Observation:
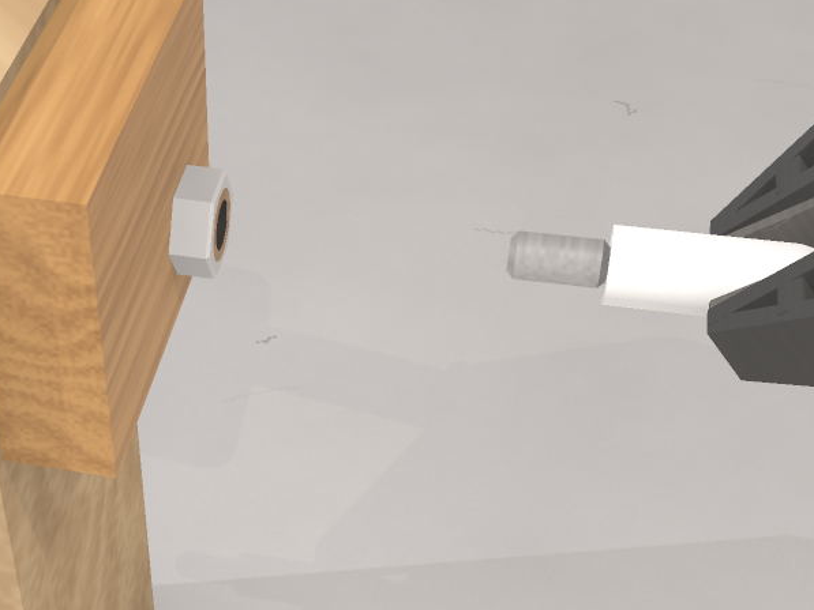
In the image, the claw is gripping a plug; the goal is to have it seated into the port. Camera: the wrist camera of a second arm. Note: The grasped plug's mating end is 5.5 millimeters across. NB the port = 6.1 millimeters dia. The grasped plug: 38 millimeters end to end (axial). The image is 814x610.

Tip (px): (508, 254)
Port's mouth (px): (221, 224)
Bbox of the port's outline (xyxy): [215, 199, 227, 250]
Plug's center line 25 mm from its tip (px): (737, 278)
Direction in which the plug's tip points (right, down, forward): [-0.97, -0.14, 0.19]
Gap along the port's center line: 34 mm
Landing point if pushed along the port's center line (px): (216, 218)
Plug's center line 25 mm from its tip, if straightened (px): (736, 282)
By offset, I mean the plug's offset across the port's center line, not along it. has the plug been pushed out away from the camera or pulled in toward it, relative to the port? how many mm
pulled in toward the camera, 3 mm
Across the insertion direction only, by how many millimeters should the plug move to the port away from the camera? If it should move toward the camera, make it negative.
+3 mm
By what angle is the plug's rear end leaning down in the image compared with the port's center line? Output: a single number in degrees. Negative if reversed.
-1
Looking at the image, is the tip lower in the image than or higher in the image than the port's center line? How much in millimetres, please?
Higher, 1 mm
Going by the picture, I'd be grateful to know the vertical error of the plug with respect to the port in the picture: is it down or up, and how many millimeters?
Up, 1 mm
